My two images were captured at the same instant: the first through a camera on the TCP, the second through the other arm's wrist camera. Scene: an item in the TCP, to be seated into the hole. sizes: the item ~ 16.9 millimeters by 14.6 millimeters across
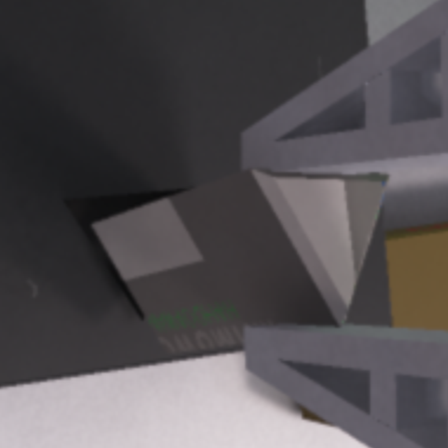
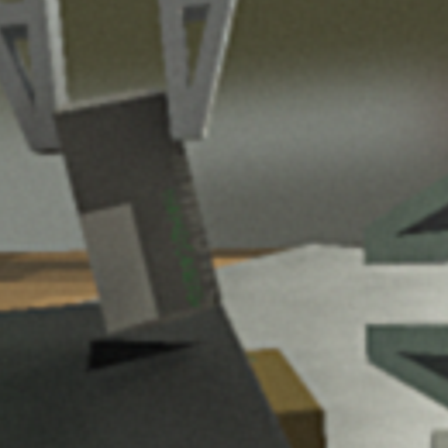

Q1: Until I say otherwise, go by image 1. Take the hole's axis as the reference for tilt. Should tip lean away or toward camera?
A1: away

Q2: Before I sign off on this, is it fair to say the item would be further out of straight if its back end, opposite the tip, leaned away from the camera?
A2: Yes

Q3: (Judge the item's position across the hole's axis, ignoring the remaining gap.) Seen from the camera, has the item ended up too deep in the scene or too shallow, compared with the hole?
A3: Too deep

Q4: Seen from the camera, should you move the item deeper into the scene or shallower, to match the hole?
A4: Shallower

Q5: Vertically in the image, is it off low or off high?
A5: Low

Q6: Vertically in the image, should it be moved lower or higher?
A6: Higher

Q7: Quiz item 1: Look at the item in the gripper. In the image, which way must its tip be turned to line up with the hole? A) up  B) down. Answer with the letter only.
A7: A

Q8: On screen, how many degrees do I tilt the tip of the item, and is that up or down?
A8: 10°, up

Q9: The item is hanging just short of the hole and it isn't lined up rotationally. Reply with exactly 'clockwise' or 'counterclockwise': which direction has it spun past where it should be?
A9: clockwise

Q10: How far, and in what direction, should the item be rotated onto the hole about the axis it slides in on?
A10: 5 degrees counterclockwise
